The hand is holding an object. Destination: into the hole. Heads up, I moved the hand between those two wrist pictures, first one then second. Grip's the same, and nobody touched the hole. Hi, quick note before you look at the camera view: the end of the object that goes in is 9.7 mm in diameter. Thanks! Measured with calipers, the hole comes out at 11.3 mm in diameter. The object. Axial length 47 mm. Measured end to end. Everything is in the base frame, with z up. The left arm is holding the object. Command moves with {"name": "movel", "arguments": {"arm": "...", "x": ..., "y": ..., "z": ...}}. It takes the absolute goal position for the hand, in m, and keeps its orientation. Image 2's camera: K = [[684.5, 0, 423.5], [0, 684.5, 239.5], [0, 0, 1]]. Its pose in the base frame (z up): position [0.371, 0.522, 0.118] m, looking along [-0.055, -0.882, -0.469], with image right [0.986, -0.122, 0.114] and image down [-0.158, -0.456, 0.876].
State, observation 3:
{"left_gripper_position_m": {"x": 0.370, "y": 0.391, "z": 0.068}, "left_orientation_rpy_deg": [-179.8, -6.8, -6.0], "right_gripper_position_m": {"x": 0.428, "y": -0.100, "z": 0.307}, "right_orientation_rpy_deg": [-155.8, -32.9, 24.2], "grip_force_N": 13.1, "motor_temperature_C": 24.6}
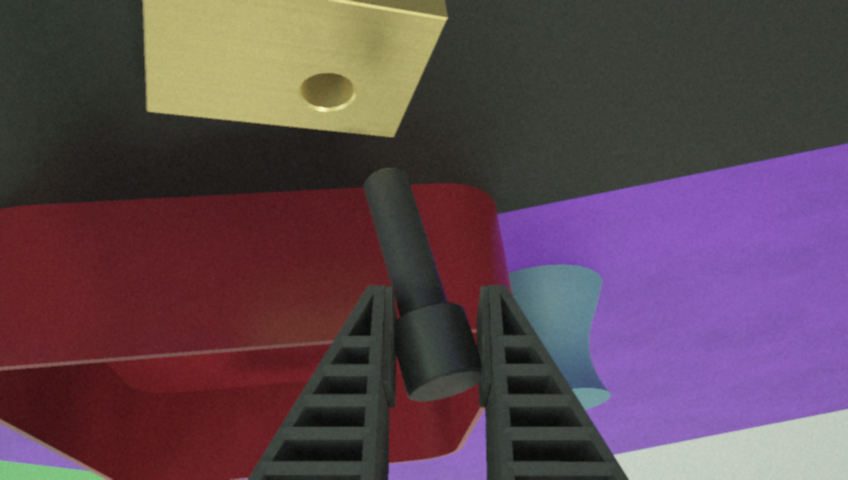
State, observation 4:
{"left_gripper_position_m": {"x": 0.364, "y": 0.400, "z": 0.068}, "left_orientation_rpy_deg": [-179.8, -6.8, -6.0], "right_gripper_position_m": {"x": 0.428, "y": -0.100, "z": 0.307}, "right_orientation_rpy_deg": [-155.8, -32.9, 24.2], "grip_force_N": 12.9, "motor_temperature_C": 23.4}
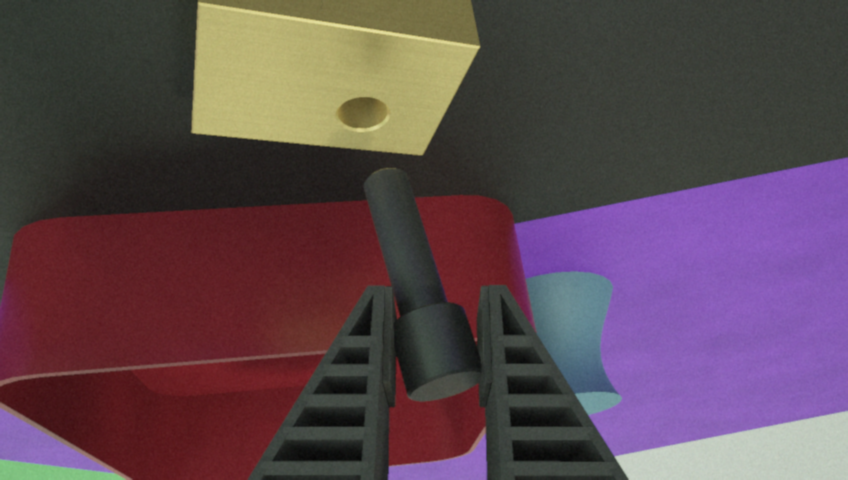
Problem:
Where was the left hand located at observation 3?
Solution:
{"x": 0.370, "y": 0.391, "z": 0.068}
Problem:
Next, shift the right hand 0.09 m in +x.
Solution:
{"name": "movel", "arguments": {"arm": "right", "x": 0.518, "y": -0.100, "z": 0.307}}
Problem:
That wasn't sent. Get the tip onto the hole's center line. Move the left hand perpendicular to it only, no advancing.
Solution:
{"name": "movel", "arguments": {"arm": "left", "x": 0.361, "y": 0.400, "z": 0.068}}
